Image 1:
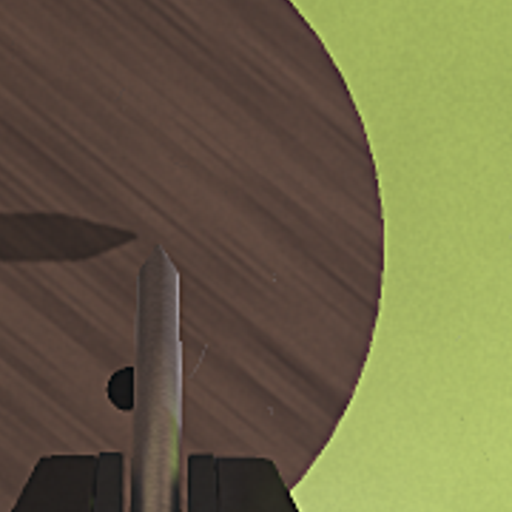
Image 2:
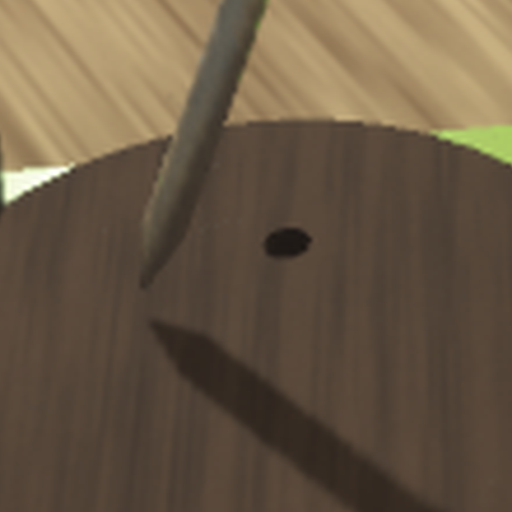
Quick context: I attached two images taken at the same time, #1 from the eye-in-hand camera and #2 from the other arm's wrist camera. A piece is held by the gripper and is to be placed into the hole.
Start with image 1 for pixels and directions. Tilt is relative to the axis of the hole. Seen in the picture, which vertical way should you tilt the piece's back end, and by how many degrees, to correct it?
Up, 30.9°

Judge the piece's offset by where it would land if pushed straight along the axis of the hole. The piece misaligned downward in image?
No

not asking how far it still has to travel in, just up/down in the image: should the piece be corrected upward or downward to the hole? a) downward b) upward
a

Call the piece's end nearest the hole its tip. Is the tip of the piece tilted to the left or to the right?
The tip is tilted to the right.

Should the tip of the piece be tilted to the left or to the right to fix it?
The tip should be tilted to the left.

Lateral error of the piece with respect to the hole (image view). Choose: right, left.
Right
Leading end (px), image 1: (158, 246)
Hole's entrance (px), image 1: (129, 389)
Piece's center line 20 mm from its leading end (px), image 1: (157, 352)
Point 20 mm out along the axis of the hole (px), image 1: (139, 404)
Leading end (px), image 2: (143, 288)
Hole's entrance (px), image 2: (287, 243)
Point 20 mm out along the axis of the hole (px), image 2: (257, 87)
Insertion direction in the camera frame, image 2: [0.08, 0.77, 0.63]
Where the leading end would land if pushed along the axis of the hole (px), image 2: (147, 304)
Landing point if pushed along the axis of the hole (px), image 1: (157, 247)

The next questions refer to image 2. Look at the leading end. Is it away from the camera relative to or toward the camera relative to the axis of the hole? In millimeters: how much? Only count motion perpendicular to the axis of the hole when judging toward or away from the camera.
5 mm toward

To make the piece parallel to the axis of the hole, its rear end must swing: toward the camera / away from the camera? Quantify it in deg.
12.7° toward

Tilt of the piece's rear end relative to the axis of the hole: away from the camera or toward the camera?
Away
